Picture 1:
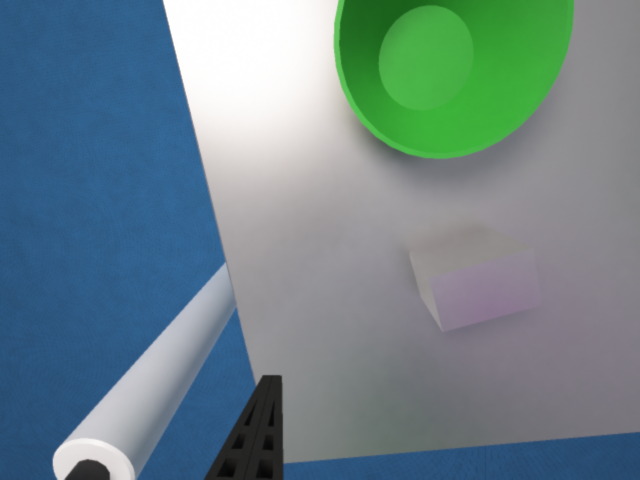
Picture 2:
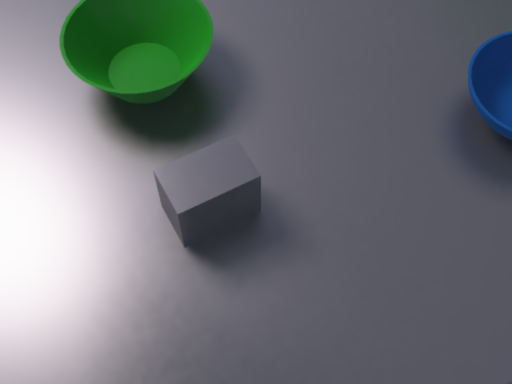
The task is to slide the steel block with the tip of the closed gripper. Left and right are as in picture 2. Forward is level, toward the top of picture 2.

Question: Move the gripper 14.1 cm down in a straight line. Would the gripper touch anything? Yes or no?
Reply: No
